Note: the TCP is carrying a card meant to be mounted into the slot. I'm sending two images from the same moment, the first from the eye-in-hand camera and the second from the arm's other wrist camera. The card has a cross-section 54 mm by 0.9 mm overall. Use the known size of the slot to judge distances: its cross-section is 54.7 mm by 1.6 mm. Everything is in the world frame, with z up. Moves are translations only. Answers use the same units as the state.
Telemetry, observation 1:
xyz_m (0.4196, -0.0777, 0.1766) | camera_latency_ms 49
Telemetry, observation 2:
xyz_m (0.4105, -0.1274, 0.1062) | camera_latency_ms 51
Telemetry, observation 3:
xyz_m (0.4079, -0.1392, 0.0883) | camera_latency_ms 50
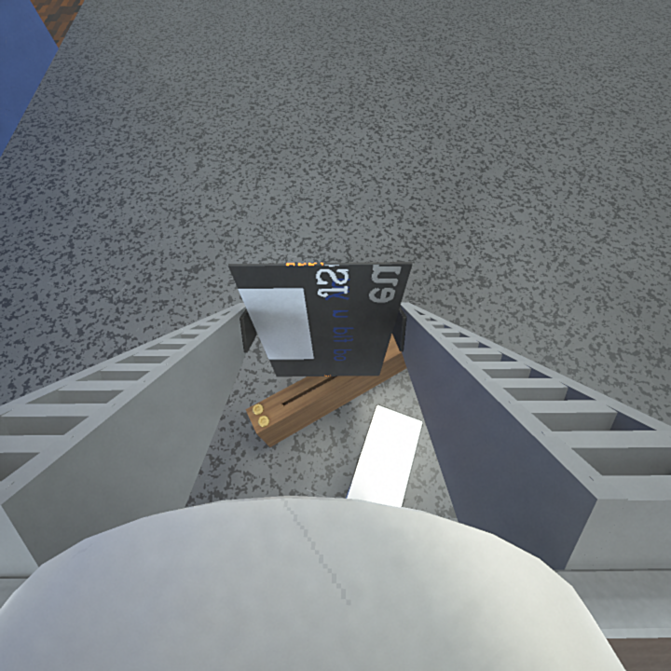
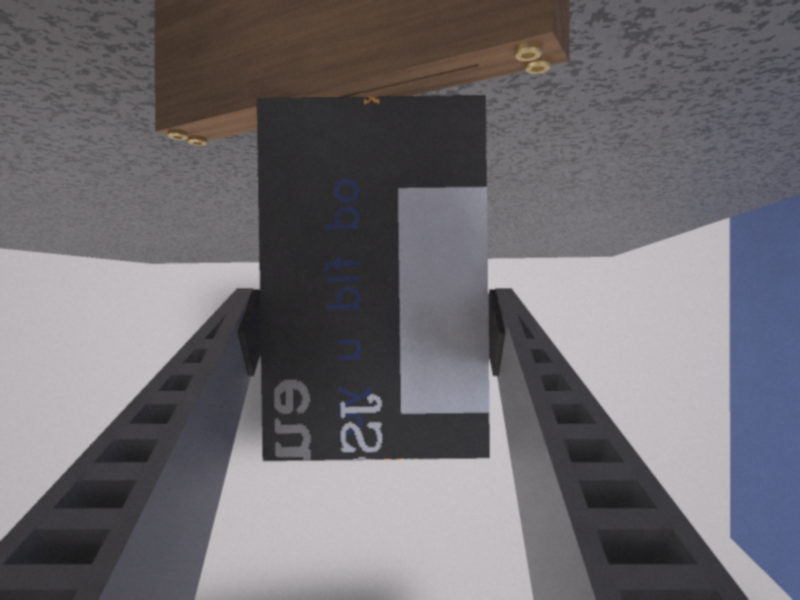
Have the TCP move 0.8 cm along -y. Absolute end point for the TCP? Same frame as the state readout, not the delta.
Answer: (0.4079, -0.1472, 0.0883)
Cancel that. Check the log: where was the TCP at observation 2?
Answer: (0.4105, -0.1274, 0.1062)
